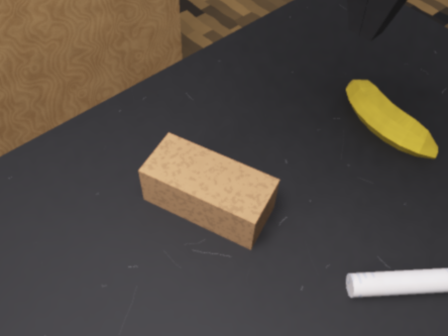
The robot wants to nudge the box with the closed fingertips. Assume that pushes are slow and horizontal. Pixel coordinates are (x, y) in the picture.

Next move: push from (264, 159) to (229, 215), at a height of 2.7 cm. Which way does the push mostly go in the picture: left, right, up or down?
down

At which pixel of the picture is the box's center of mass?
(208, 189)

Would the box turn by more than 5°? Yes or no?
Yes
